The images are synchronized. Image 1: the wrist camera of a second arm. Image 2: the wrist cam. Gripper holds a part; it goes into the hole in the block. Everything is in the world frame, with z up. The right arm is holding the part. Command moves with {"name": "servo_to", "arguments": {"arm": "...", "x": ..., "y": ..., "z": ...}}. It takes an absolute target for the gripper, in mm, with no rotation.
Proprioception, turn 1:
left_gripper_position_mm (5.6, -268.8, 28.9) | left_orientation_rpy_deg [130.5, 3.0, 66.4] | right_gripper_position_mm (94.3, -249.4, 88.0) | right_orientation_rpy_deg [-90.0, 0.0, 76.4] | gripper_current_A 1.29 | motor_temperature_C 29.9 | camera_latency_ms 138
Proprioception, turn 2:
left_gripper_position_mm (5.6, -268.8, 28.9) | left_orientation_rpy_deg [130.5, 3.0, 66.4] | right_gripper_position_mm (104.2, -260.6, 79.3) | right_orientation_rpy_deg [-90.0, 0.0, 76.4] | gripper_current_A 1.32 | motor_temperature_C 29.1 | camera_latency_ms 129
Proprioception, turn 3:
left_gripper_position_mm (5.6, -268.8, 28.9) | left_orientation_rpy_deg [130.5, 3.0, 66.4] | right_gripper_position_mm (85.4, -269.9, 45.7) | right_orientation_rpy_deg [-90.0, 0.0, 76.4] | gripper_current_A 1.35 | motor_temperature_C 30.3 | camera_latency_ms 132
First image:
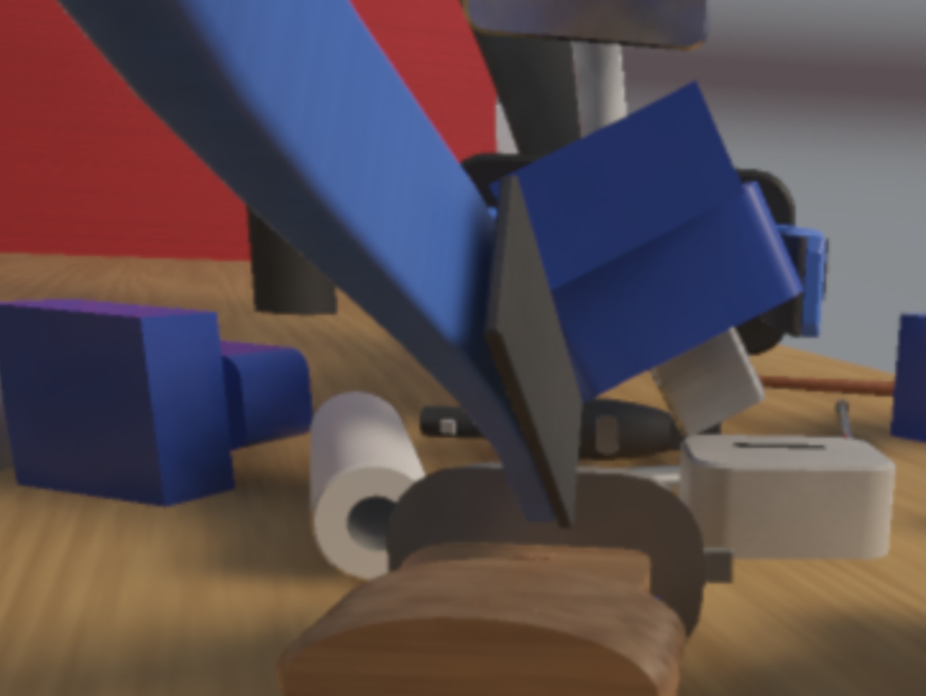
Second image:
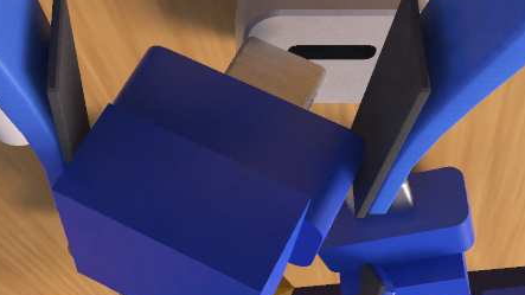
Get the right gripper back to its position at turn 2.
{"name": "servo_to", "arguments": {"arm": "right", "x": 104.2, "y": -260.6, "z": 79.3}}

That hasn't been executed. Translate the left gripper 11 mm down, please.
{"name": "servo_to", "arguments": {"arm": "left", "x": 5.6, "y": -268.8, "z": 17.9}}
